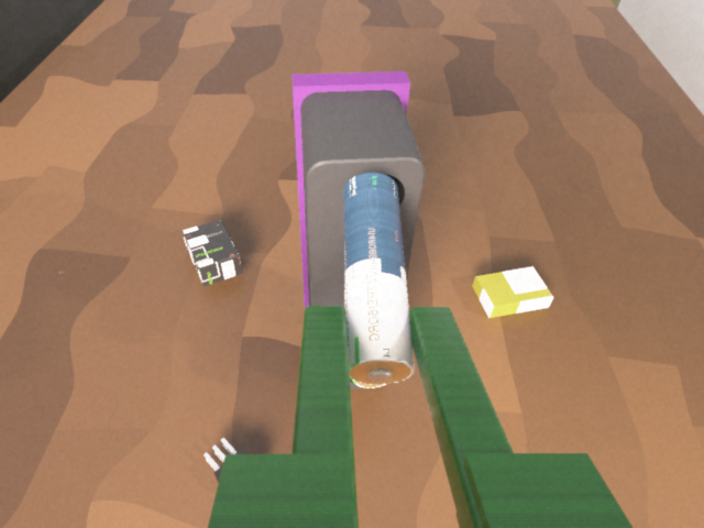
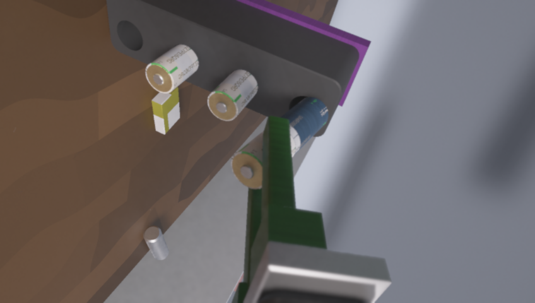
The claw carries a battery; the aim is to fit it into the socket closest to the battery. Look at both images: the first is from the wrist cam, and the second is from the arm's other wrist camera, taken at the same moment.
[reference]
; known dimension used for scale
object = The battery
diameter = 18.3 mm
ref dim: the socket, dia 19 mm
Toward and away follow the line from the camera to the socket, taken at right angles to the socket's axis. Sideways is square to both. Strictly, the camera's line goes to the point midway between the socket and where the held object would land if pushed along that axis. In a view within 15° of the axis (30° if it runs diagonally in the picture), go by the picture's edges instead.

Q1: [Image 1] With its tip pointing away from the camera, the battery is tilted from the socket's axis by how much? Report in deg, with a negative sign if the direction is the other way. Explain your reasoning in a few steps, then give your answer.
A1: If it were straight, the battery would be seen about 39° from end-on
It's seen about 48° from end-on
Its rear end leans 48 - 39 = 9° farther from the camera, so its tip points closer to the camera
Answer: -9
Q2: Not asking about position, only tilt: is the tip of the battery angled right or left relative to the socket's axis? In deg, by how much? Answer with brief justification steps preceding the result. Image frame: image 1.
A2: Tip at [370, 190]
50 mm back along its center line: [377, 323]
If it were straight, that would be at [395, 306]
The difference has a component of 22.0 px left
At about 3.61 px/mm, that's 22.0 / 3.61 = 6.1 mm
Its rear end leans asin(6.1 / 50) = 7° that way, so its tip points right
Answer: right, 7°
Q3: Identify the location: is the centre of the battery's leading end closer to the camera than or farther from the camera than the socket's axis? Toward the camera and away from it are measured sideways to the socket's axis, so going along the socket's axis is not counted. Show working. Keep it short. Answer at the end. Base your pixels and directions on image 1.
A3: Image 1: tip at [370, 190], socket at [378, 196]
Image 2: tip at [313, 112], socket at [304, 110]
Let g be the gap along the axis, d the offset away from image 1's camera, and s the offset to the right in image 1
s ≈ -2.2 mm
In image 1 it looks -2.4 mm out along the axis: 0.65 g + 0.76 d + 0.01 s = -2.4
In image 2 it looks 4.5 mm across the axis (right is positive): -0.92 d + 0.4 s = 4.5
Solving: g = 3.2 mm, d = -5.8 mm
Answer: closer
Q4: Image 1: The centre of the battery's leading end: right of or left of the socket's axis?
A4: left
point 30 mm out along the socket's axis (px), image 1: [392, 257]
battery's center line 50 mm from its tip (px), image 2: [266, 154]
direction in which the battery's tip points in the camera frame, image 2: [0.51, -0.46, 0.73]
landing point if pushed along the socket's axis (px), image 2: [314, 109]
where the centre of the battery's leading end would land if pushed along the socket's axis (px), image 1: [369, 184]
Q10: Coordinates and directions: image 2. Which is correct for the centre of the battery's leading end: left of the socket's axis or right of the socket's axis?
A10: right
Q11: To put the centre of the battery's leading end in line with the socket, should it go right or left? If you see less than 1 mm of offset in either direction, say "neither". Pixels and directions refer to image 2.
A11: left
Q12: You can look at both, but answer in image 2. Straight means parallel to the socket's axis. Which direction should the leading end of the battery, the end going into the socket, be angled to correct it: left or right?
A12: left
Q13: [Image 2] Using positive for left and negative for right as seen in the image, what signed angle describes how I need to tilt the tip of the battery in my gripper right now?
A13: 10°
